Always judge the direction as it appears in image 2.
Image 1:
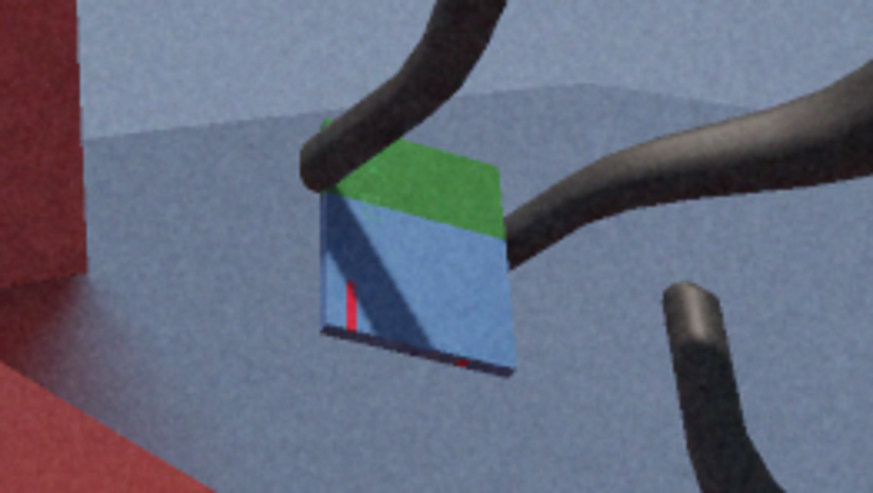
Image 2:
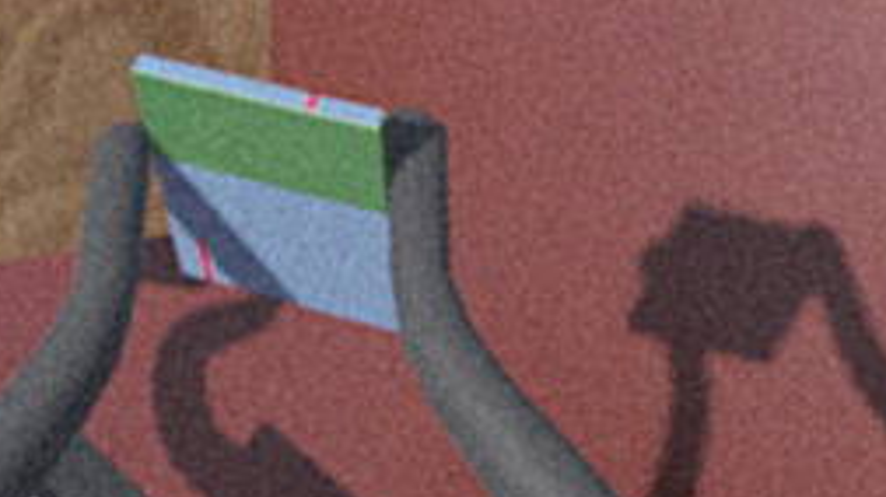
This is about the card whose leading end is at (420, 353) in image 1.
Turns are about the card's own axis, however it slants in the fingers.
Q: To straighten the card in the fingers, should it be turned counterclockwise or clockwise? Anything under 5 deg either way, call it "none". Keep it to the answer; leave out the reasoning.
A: counterclockwise
